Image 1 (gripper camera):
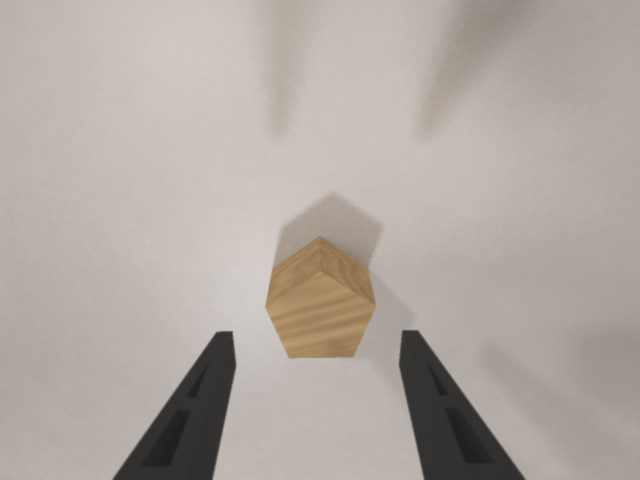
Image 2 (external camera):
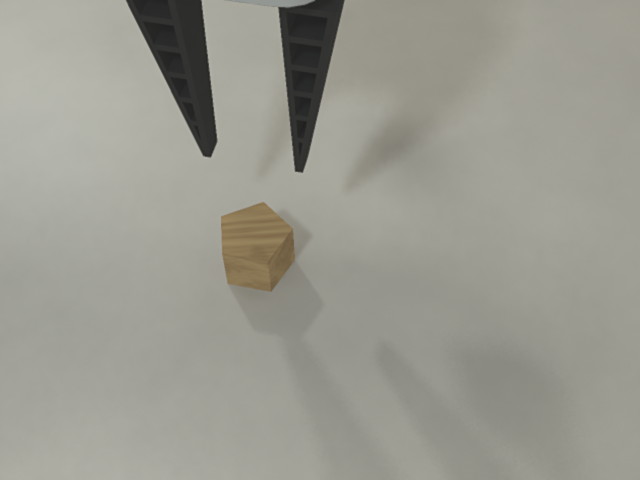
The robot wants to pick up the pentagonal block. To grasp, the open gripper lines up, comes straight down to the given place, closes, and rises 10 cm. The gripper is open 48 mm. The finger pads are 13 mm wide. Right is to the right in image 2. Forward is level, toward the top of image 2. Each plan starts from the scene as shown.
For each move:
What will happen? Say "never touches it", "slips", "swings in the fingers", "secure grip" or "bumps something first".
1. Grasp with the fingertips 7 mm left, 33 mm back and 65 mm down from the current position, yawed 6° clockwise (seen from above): secure grip
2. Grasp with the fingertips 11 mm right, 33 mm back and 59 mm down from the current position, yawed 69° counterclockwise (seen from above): secure grip
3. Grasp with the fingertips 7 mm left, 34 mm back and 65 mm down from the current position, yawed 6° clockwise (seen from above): secure grip
